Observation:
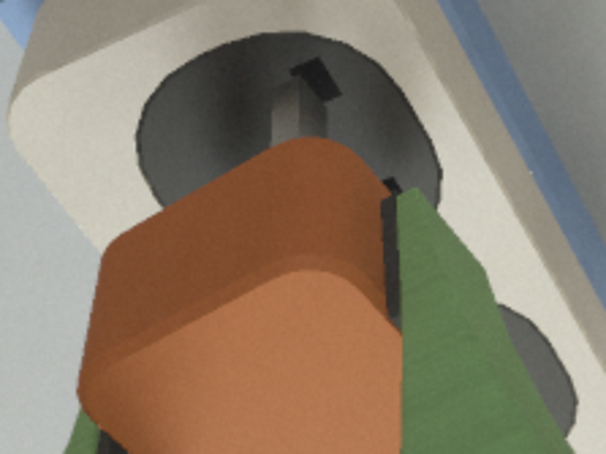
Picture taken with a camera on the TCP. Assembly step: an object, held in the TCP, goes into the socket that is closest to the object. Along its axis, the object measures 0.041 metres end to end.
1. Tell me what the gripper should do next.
Roll the object 7° clockwise, as seen from its rear end. Then slide it straight in.

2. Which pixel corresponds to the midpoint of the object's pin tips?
(290, 186)

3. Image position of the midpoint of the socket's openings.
(291, 168)

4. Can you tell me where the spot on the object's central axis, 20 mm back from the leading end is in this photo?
(287, 286)

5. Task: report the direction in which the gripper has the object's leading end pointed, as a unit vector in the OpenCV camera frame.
[-0.03, -0.58, 0.82]

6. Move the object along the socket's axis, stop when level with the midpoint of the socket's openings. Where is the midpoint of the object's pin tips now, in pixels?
(290, 167)
